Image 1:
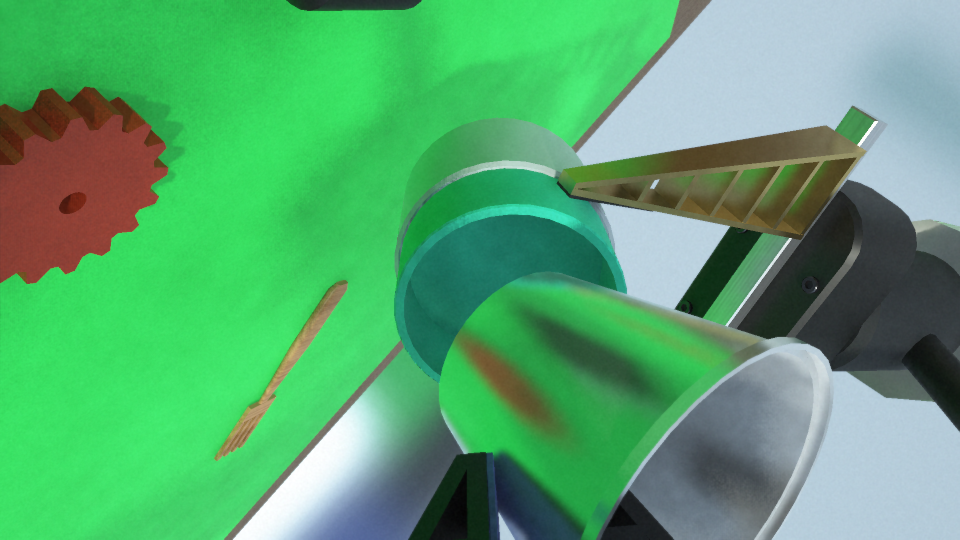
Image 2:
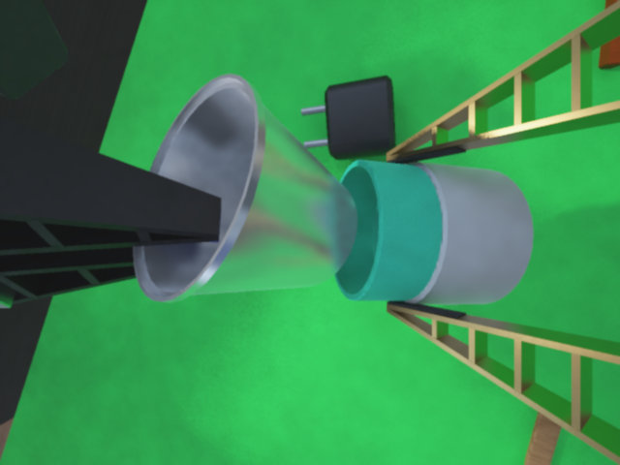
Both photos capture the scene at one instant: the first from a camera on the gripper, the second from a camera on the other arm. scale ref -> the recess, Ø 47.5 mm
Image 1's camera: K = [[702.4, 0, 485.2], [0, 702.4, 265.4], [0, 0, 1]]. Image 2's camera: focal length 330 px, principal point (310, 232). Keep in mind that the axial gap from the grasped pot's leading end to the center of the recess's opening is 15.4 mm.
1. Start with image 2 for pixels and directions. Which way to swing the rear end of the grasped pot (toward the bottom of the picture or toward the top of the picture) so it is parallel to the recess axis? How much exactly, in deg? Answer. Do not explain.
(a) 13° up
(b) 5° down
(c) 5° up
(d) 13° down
d

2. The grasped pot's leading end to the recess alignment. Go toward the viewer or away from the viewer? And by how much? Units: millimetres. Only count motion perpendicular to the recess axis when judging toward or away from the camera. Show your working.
Image 2: leading end at (311, 231), recess at (350, 230)
Image 1: leading end at (520, 360), recess at (511, 311)
Let g be the gap along the axis, d the offset away from image 2's camera, and s the offset downward in image 2
s ≈ 1.3 mm
In image 2 it looks 13.8 mm out along the axis: 0.93 g + 0.36 d = 13.8
In image 1 it looks 0.7 mm across the axis (right is positive): -0.86 d - 0.51 s = 0.7
Solving: g = 15.5 mm, d = -1.6 mm
Answer: away, 1.6 mm

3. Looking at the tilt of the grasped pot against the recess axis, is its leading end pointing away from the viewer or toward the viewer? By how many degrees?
away, 31°
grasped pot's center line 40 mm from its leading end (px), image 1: (672, 480)
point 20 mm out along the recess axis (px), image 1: (518, 366)
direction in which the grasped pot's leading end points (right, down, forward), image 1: [-0.58, -0.39, 0.71]
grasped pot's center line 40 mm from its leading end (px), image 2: (214, 194)
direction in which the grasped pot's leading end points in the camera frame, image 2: [0.68, 0.25, 0.69]
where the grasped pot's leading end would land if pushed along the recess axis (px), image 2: (352, 233)
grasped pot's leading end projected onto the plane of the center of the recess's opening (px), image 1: (515, 318)
